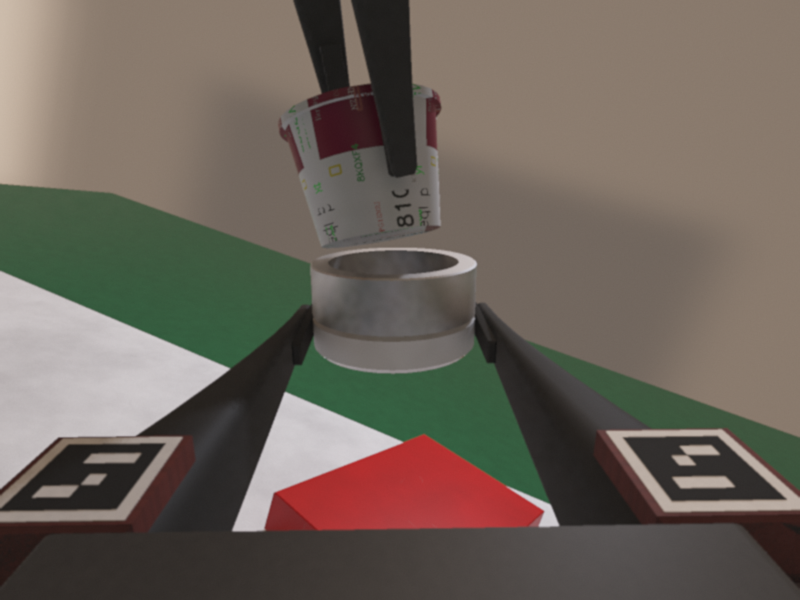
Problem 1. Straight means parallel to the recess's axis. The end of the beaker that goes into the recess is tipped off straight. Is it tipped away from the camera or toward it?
toward

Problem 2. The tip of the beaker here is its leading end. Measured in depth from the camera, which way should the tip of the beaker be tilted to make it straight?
Away from the camera

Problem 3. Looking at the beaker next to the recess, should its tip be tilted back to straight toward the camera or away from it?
Its tip should be tilted back away from the camera.

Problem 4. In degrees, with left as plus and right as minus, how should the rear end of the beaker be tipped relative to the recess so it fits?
-9°

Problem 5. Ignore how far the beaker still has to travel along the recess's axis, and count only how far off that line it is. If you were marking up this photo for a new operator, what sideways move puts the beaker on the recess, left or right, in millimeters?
Right, 3 mm
